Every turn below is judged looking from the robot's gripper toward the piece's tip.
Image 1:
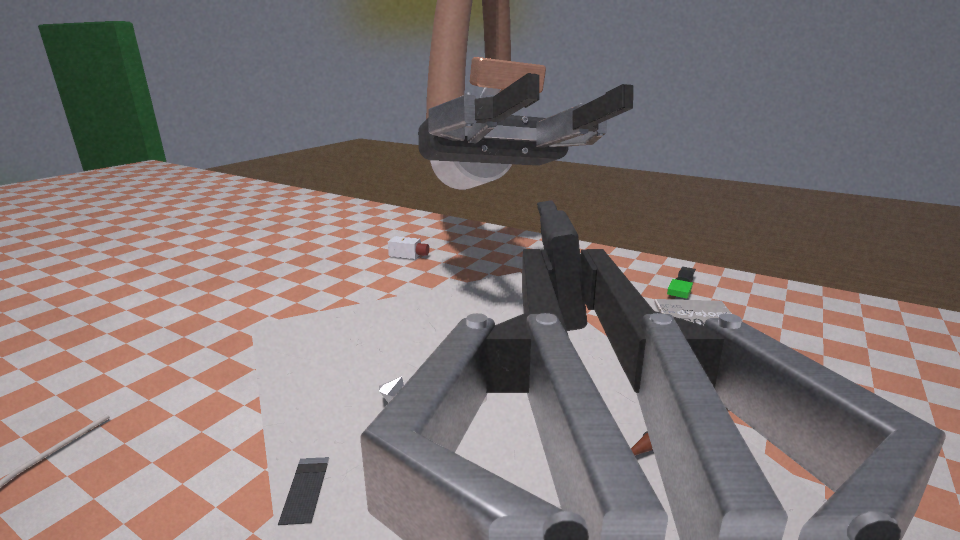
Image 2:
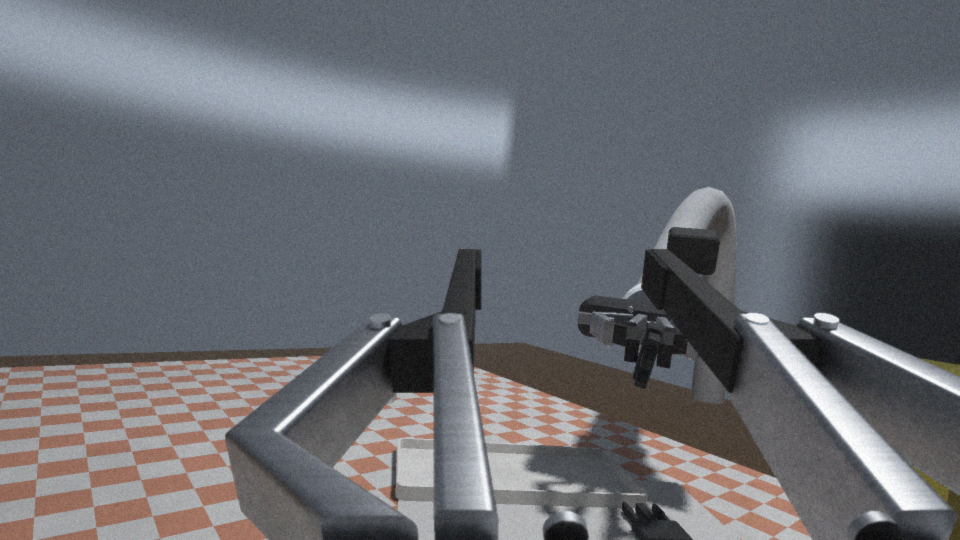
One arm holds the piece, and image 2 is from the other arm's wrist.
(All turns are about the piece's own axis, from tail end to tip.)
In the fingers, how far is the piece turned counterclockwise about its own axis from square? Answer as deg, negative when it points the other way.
10
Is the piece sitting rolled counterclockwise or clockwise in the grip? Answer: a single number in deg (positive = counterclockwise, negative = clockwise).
10
